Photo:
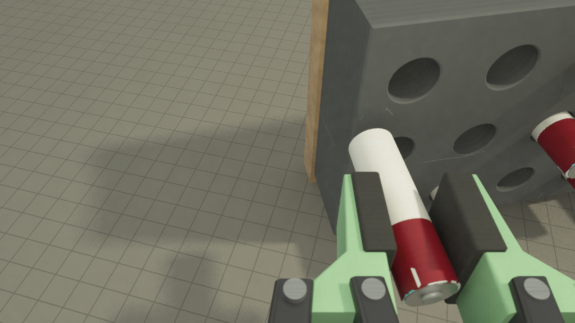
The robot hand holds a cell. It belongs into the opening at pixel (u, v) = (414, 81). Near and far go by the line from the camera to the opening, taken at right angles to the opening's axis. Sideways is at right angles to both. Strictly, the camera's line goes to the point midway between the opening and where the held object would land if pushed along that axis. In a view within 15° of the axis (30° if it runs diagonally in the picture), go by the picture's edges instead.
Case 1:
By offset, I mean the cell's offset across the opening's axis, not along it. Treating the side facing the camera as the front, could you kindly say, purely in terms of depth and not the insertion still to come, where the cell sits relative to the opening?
Behind it

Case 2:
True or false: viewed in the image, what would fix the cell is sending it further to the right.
True

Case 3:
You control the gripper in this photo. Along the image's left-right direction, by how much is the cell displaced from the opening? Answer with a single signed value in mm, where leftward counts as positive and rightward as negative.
+20.3 mm

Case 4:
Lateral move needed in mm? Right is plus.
20.3 mm

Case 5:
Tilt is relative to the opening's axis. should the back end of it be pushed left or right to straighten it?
right

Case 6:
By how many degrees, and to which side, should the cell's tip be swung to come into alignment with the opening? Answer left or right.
2 degrees, left
